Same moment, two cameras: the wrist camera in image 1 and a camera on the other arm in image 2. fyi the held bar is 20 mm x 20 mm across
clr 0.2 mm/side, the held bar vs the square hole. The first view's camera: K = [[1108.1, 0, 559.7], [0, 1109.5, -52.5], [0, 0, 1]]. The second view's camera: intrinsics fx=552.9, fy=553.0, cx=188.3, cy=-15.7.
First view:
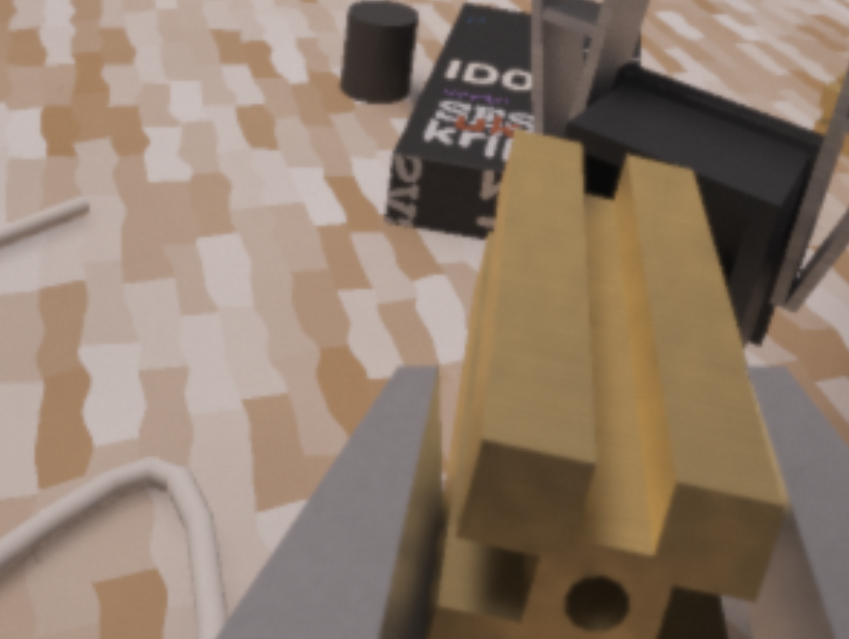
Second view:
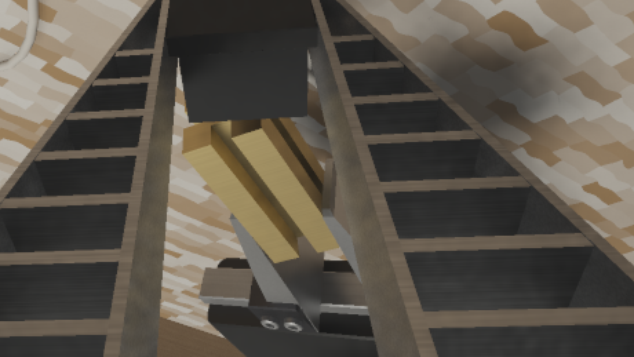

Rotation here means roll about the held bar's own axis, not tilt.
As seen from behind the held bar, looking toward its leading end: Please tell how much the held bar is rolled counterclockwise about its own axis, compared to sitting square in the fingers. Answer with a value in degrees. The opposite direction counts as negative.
-14

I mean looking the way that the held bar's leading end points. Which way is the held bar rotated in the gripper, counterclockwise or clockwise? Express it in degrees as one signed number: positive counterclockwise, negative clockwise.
-14

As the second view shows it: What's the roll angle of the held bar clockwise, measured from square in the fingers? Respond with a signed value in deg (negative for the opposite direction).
-14

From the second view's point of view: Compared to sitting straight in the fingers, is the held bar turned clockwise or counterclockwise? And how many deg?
counterclockwise, 14°
